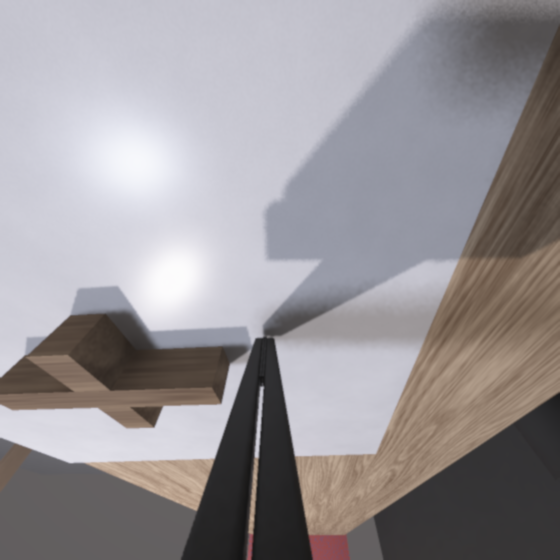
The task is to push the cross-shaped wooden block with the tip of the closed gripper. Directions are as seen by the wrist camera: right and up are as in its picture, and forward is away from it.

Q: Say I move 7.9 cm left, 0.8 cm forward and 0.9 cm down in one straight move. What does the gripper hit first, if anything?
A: The cross-shaped wooden block

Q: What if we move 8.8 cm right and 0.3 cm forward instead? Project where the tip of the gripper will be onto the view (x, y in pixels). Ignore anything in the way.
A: (412, 340)

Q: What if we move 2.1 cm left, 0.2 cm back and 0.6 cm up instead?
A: (227, 332)
